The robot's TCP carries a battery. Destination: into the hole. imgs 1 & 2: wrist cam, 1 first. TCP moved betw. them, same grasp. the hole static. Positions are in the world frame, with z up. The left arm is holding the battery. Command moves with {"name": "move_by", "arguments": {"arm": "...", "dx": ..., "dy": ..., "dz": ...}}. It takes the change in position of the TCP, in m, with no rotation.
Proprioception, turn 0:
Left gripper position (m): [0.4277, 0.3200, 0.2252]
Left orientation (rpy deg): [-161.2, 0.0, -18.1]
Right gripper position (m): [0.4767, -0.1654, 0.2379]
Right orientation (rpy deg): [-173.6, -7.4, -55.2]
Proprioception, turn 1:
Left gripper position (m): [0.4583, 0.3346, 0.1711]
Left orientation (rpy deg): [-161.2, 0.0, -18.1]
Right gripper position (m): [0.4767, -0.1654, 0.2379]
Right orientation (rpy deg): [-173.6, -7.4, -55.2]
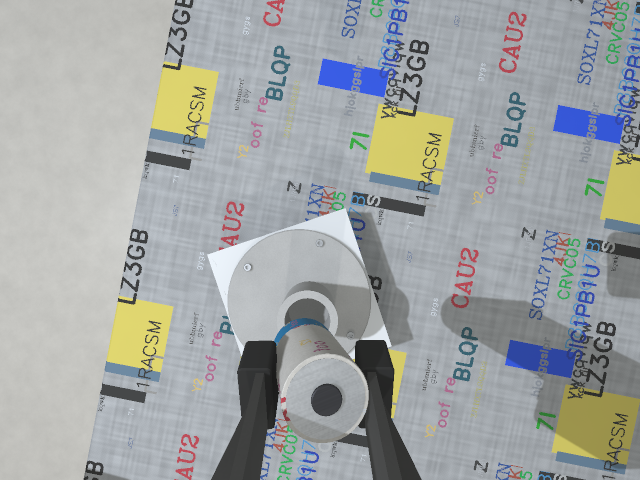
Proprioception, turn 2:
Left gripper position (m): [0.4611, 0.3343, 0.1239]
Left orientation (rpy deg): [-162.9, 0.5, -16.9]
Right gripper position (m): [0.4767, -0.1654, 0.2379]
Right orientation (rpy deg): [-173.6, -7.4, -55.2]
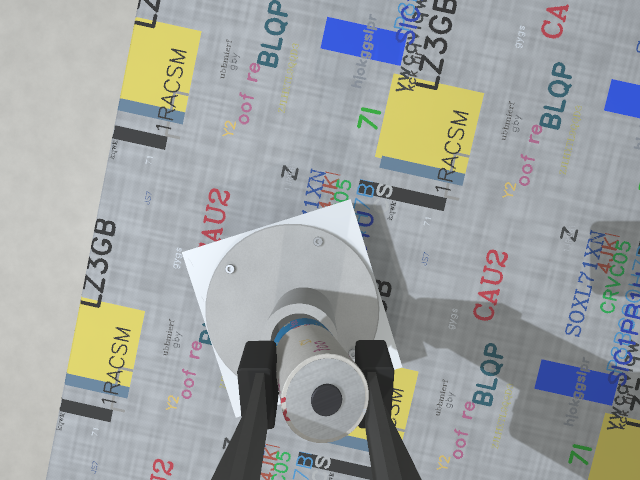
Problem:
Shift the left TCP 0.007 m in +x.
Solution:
{"name": "move_by", "arguments": {"arm": "left", "dx": 0.0070, "dy": 0.0000, "dz": 0.0000}}
